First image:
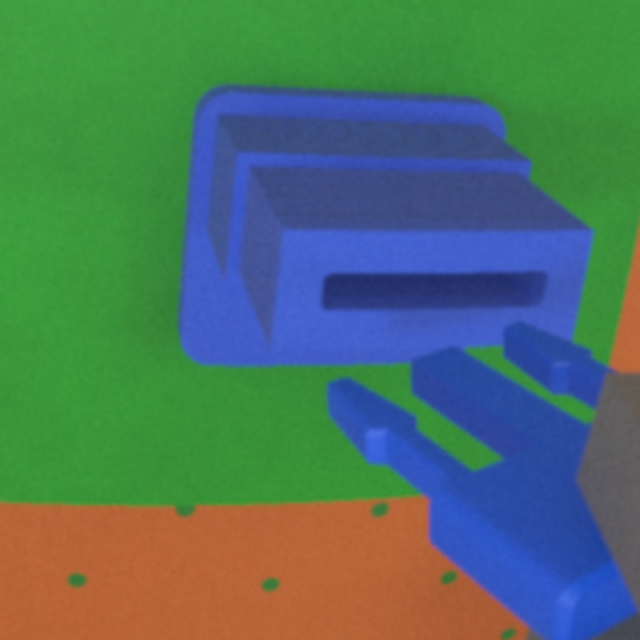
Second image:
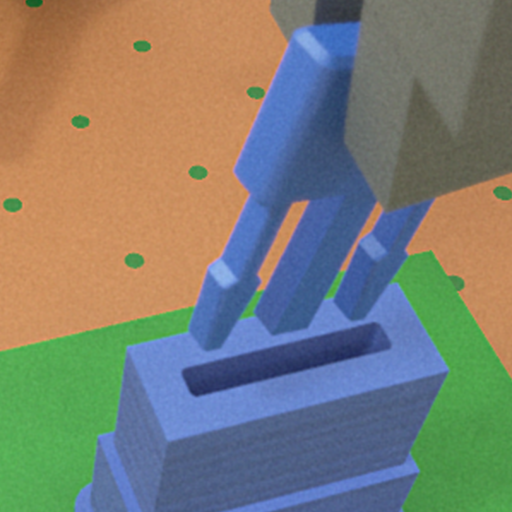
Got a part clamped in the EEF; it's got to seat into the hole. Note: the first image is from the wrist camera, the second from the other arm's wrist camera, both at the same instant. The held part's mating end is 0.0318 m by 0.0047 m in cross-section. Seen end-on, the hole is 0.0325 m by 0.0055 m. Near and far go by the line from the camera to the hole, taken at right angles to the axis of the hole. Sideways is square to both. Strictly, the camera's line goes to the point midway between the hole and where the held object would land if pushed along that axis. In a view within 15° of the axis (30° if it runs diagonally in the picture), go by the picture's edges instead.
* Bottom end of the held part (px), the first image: (430, 367)
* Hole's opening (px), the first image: (438, 291)
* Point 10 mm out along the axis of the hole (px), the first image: (464, 323)
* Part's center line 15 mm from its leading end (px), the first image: (505, 416)
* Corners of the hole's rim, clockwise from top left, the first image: (324, 273), (549, 270), (542, 306), (319, 310)
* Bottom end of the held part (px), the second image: (279, 323)
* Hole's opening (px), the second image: (287, 358)
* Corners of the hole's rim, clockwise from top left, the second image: (178, 369), (378, 320), (394, 348), (192, 398)
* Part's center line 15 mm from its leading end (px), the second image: (322, 241)
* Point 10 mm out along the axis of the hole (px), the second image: (300, 317)
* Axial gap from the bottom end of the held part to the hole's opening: 15 mm
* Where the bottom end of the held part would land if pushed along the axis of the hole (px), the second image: (260, 385)
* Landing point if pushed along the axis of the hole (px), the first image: (394, 314)

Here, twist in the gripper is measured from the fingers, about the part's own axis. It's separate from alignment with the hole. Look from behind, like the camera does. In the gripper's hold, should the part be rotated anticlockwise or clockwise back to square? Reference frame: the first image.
It should be rotated clockwise by 7 degrees.

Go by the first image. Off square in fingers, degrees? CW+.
-7°

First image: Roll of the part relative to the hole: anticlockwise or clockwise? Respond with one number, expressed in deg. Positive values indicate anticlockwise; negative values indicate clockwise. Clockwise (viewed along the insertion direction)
9

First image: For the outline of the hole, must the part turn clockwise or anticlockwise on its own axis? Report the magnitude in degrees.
9° clockwise

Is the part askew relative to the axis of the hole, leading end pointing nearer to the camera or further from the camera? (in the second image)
Nearer

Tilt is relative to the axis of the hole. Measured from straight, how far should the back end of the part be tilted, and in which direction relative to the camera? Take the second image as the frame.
13°, toward the camera
